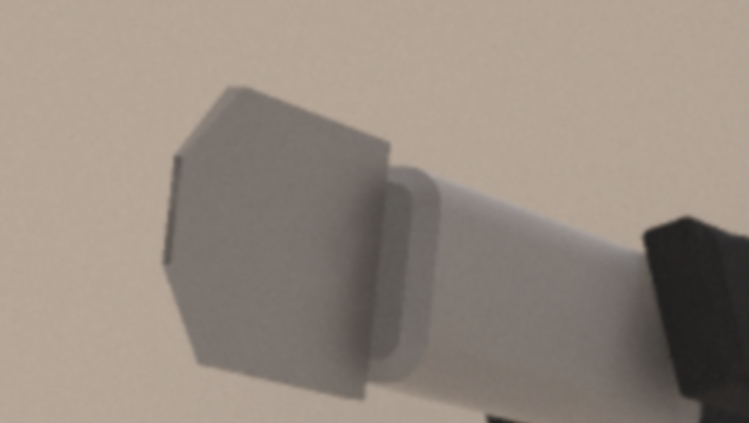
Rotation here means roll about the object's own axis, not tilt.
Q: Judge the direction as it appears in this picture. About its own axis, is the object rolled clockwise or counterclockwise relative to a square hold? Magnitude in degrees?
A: 20° clockwise
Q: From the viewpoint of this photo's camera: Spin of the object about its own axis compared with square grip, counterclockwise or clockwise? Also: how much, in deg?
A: 20° clockwise
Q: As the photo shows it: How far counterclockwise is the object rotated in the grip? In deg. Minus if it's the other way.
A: -20
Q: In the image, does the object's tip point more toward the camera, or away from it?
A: toward
